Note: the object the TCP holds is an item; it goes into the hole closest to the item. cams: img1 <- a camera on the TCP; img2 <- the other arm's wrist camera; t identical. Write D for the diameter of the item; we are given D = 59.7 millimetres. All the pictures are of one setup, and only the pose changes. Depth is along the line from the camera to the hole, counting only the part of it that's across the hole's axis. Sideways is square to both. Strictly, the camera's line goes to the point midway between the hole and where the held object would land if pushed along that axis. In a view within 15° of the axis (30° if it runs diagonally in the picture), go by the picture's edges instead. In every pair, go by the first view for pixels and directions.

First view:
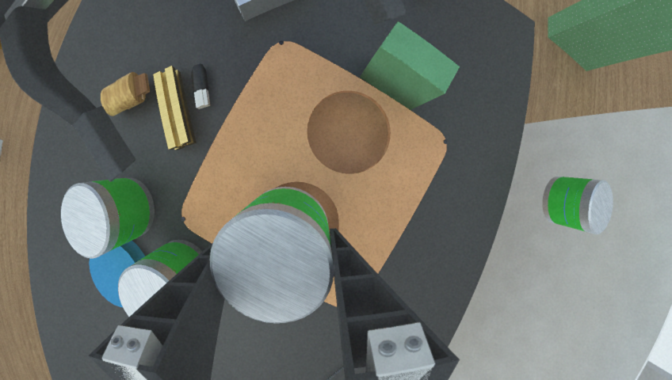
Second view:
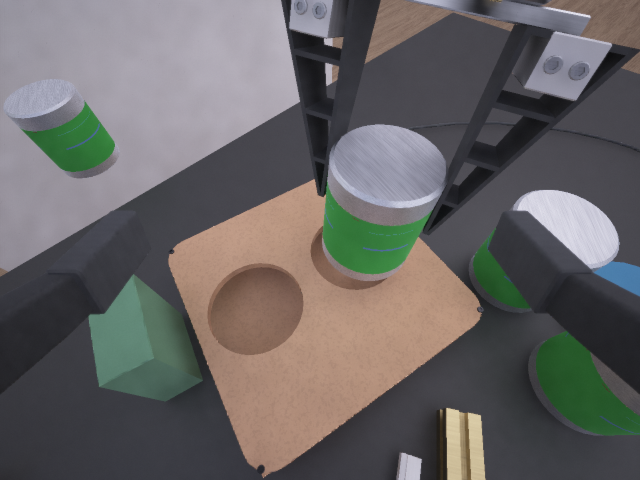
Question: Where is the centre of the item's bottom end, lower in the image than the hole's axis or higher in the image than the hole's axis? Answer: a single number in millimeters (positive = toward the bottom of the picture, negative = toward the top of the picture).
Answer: -0.5
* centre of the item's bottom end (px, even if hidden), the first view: (286, 227)
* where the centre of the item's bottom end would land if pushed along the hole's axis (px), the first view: (287, 223)

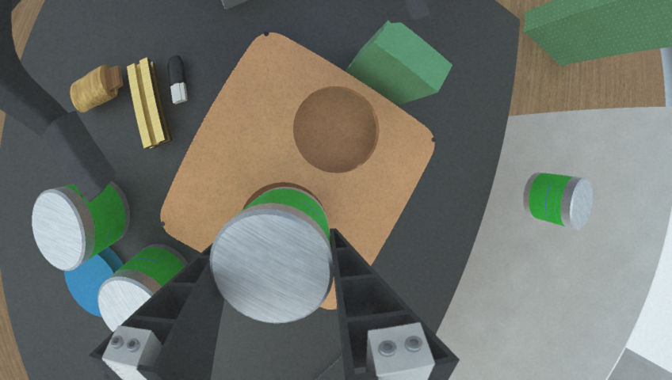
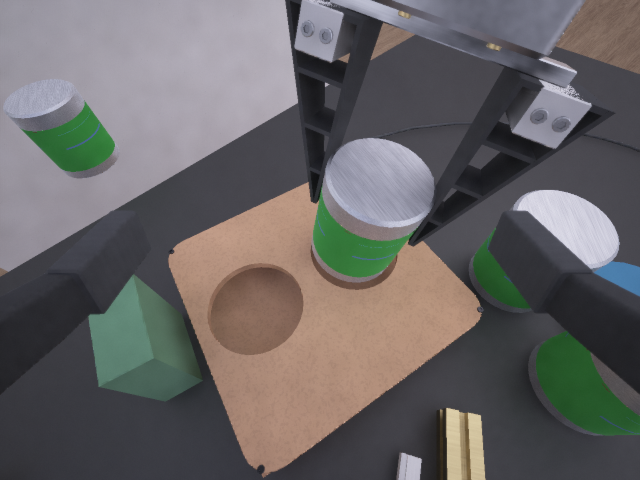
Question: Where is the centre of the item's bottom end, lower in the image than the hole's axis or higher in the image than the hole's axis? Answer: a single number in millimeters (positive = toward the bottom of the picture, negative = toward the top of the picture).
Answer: -0.1
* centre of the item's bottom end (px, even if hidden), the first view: (286, 227)
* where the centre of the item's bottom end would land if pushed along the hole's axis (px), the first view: (286, 225)

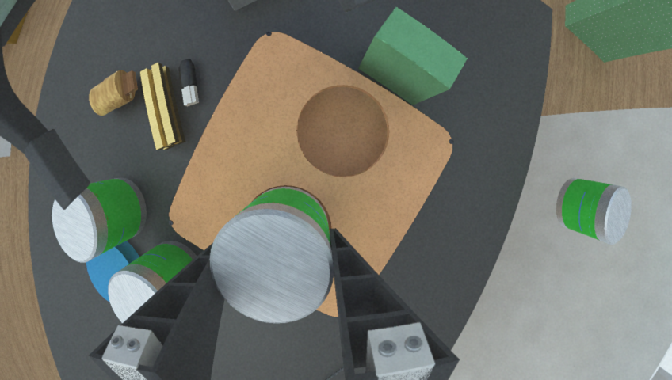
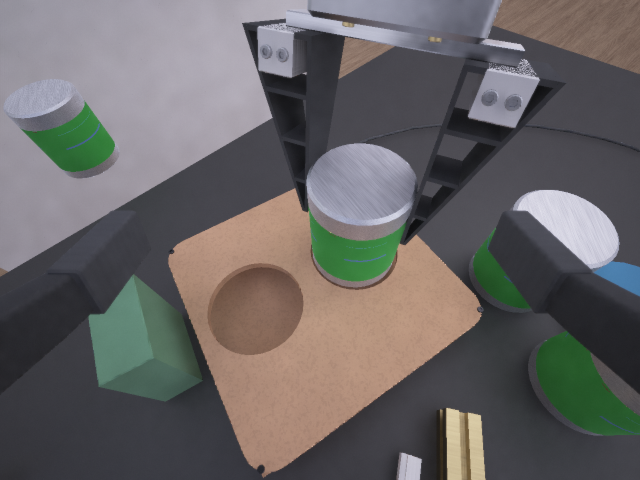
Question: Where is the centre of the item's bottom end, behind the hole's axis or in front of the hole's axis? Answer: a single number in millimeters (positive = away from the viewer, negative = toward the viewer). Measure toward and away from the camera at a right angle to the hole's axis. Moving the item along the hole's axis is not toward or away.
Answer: -1.8
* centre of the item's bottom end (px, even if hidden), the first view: (286, 227)
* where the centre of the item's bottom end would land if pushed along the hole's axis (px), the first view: (286, 227)

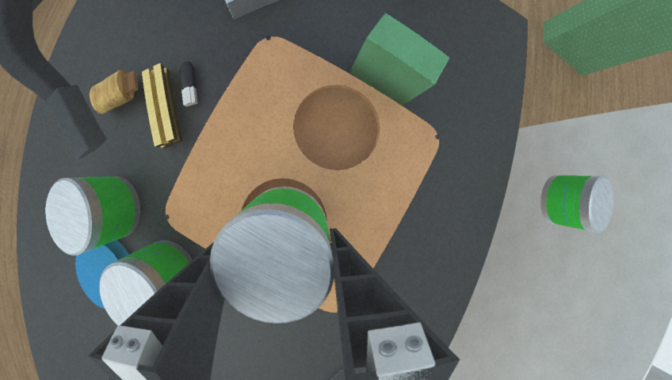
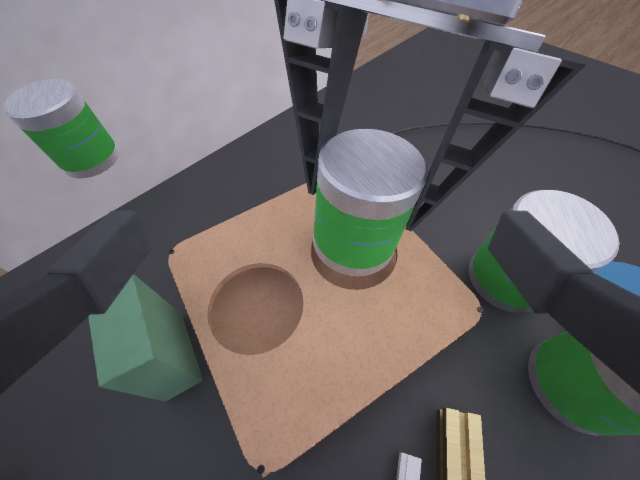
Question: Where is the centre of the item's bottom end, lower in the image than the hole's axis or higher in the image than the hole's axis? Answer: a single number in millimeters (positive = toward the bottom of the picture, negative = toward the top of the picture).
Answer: +2.7
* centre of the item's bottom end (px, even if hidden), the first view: (285, 227)
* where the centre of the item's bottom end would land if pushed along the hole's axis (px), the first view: (285, 226)

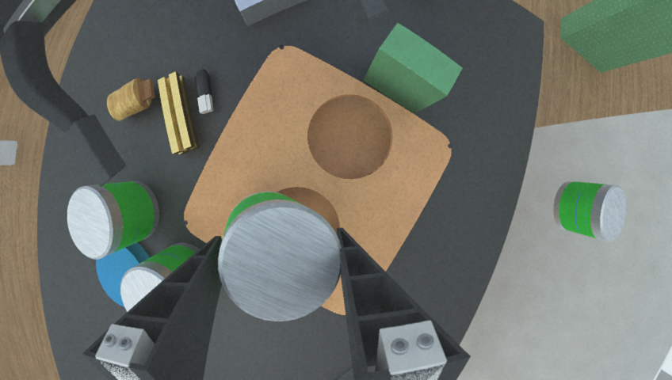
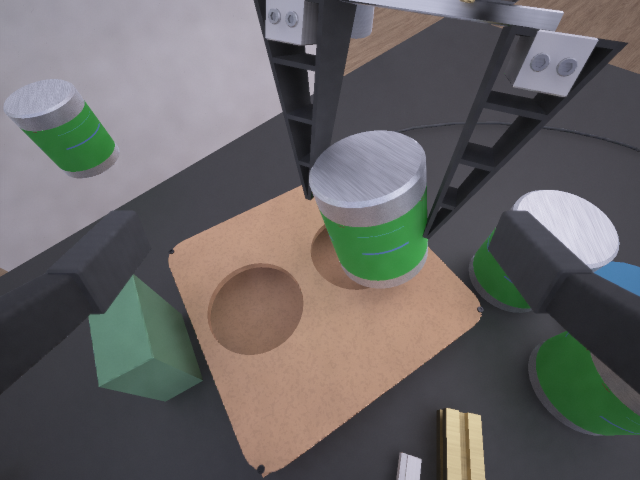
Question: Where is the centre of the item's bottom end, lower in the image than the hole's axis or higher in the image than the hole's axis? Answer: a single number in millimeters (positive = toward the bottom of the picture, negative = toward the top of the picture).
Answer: -0.6
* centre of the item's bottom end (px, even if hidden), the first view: (267, 232)
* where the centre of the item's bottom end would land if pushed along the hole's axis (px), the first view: (270, 228)

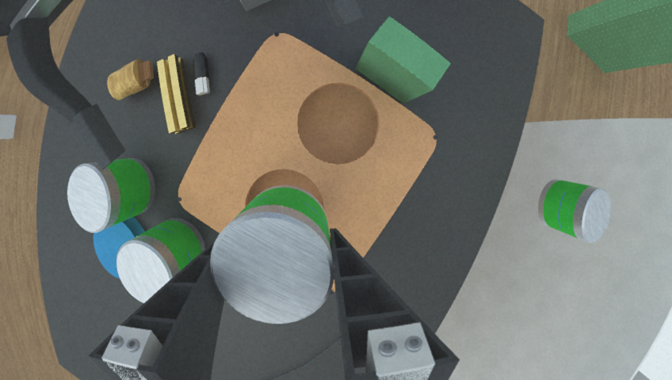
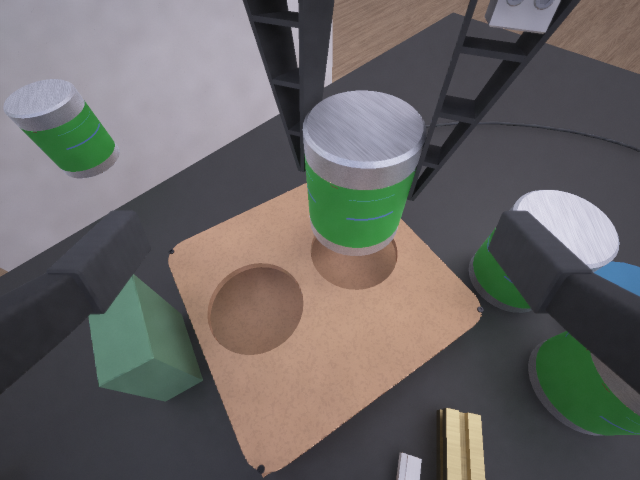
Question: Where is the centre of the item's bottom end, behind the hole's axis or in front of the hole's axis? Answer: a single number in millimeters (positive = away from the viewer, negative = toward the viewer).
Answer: +3.3
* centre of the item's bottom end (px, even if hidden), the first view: (286, 225)
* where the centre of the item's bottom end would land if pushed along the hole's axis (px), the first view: (289, 216)
